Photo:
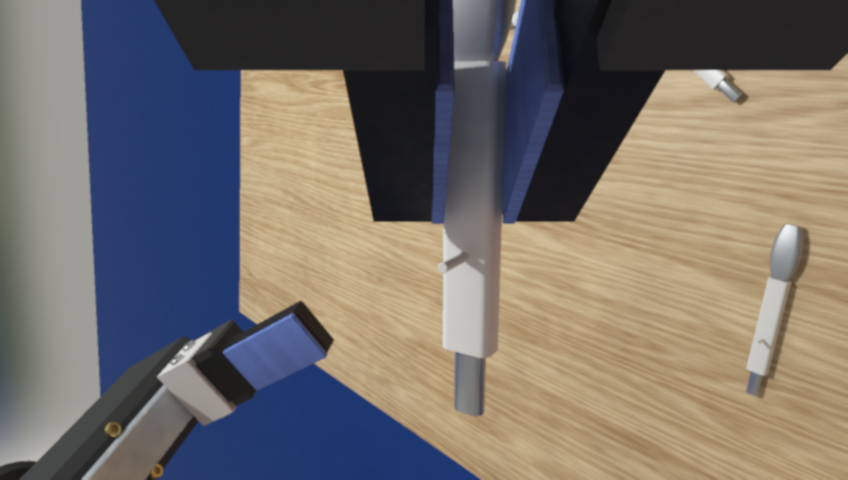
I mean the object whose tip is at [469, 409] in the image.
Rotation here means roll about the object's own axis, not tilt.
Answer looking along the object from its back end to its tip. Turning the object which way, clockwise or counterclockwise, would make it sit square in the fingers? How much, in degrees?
Counterclockwise, 31 deg
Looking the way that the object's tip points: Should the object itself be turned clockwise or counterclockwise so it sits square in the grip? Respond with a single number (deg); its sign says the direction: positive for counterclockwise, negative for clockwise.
31
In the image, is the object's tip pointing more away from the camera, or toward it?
Away
